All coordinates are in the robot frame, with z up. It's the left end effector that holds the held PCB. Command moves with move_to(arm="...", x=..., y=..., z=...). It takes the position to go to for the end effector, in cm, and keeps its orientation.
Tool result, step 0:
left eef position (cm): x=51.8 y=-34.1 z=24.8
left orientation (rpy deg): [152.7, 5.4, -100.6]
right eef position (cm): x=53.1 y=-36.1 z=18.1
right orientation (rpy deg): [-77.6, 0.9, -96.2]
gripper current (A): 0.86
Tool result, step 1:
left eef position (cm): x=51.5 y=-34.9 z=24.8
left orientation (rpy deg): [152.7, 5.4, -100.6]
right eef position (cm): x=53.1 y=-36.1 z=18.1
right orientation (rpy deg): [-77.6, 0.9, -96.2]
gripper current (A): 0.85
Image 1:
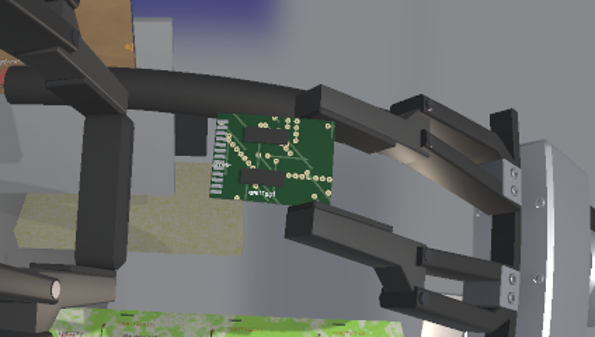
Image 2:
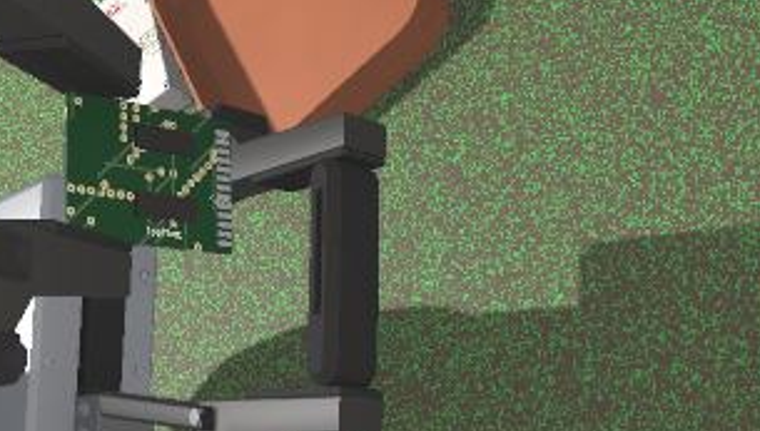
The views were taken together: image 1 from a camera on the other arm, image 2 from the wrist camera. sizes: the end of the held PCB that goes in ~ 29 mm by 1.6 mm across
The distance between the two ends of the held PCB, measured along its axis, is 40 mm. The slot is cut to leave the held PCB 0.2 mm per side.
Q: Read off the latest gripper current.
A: 0.85 A
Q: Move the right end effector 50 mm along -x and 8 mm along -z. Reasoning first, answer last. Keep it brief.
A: Now at x=53.1 y=-36.1 z=18.1
Move by x=-5.0 y=0.0 z=-0.8
x: 53.1 - 5.0 = 48.1
y: -36.1 + 0.0 = -36.1
z: 18.1 - 0.8 = 17.3
Final answer: move_to(arm="right", x=48.1, y=-36.1, z=17.3)
